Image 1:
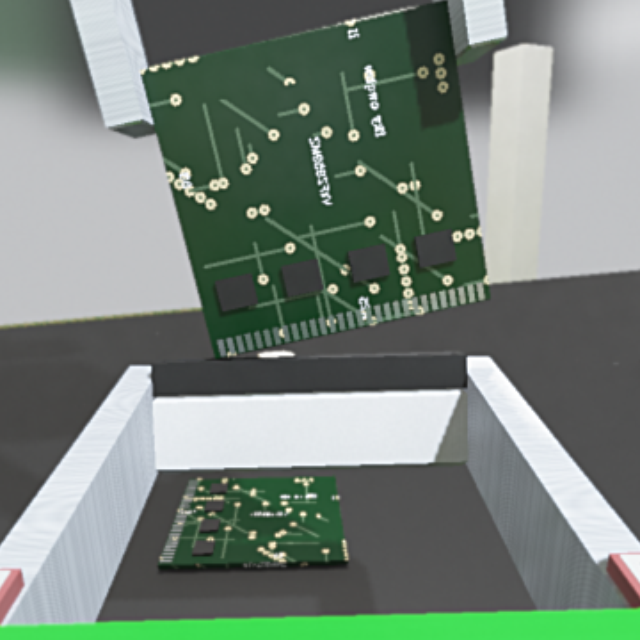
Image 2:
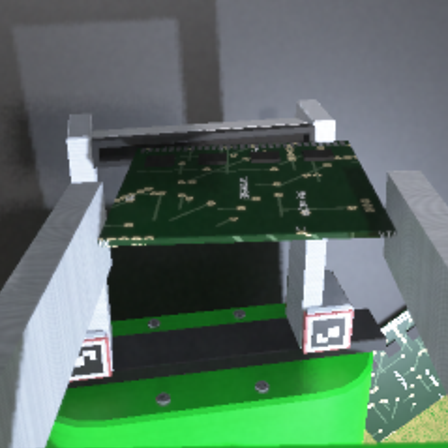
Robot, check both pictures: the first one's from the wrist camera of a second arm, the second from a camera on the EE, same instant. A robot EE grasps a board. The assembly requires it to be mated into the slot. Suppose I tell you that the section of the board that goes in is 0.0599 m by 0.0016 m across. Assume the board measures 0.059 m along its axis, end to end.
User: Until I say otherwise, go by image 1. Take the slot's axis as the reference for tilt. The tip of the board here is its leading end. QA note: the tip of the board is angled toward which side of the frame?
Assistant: Right
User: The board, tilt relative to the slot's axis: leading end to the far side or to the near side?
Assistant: far side
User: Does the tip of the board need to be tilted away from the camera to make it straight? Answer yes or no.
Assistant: no
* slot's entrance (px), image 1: (308, 357)
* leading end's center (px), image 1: (352, 329)
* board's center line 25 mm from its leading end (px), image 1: (328, 212)
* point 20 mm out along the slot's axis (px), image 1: (306, 263)
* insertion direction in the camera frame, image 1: [0.03, 0.99, 0.10]
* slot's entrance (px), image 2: (206, 147)
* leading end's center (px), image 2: (242, 146)
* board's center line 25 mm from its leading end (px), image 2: (243, 178)
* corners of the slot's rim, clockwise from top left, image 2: (98, 148), (309, 133), (309, 145), (99, 160)
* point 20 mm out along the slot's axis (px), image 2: (217, 159)
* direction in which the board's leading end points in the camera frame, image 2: [0.03, -0.34, 0.94]
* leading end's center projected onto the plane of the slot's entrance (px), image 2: (238, 143)
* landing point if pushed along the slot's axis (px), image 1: (352, 355)
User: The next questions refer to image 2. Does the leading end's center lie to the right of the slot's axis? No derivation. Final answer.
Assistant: yes
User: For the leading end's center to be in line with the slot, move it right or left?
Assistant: left
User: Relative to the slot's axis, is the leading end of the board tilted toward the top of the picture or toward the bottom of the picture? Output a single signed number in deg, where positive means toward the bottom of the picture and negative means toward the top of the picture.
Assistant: -8.9
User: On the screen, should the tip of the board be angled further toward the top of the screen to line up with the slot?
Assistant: No
